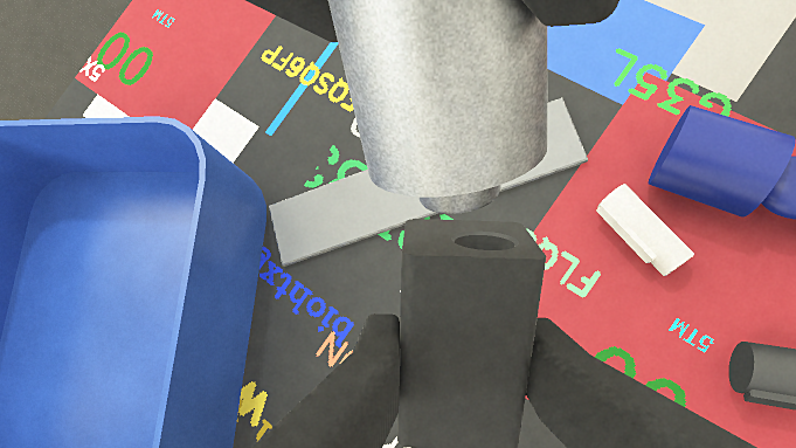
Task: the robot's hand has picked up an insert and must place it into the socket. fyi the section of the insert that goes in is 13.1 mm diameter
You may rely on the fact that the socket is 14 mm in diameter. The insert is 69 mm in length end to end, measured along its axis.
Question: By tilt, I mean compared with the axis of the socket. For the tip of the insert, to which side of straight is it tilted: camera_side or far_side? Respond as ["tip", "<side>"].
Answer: ["tip", "far_side"]

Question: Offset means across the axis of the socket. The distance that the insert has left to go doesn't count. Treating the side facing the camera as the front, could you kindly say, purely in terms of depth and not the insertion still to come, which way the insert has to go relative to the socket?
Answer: Toward the back

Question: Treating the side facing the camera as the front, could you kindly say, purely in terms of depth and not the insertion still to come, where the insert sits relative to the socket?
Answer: In front of it

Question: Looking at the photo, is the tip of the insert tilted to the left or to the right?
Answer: To the right.

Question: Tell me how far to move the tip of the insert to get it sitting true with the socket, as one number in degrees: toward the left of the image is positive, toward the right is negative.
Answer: 9°

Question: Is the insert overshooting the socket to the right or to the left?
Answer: left

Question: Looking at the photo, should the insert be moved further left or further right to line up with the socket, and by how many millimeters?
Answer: Further right, 5.4 mm

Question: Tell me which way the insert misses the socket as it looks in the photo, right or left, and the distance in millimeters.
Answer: Left, 5.4 millimeters
